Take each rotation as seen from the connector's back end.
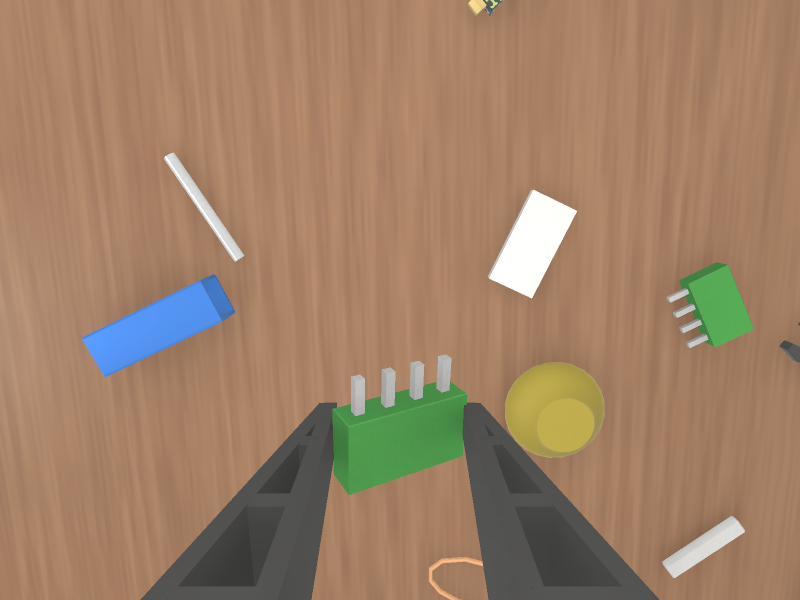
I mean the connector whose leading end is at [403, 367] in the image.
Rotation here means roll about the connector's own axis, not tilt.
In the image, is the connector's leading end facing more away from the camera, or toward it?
toward
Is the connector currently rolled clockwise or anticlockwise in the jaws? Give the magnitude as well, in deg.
clockwise, 29.8°
